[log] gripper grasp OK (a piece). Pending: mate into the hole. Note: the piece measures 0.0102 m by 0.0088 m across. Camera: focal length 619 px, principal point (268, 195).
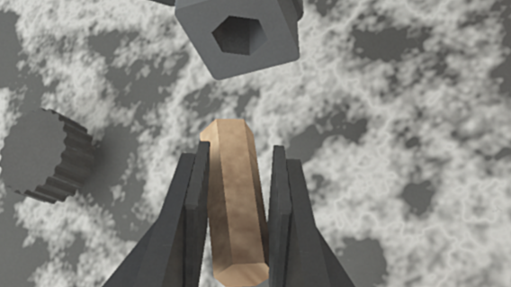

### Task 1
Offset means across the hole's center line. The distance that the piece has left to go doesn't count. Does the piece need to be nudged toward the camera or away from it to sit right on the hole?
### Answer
Toward it
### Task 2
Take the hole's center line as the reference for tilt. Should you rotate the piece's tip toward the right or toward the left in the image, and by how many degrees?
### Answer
Toward the right, 6.2°
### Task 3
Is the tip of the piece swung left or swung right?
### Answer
It's swung left.
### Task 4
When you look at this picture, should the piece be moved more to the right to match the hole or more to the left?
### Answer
right
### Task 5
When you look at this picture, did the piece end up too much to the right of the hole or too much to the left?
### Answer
left
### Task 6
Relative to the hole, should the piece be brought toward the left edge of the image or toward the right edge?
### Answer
It should be brought toward the right edge.
